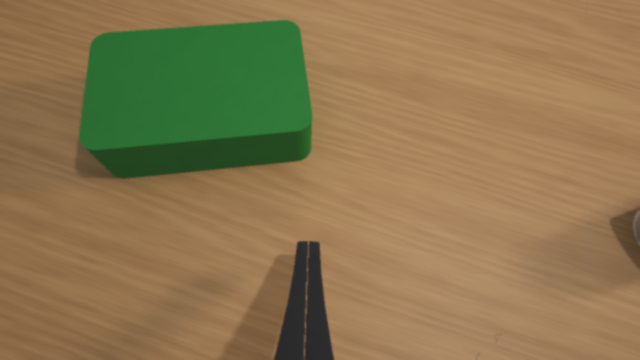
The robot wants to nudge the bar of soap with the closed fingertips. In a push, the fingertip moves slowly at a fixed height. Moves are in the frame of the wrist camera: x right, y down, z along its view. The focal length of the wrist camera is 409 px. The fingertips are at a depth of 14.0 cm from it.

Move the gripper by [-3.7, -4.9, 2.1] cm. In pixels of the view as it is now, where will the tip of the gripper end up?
[216, 113]

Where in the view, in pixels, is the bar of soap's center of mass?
[205, 98]

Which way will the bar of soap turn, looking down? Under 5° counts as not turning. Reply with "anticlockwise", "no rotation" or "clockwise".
no rotation
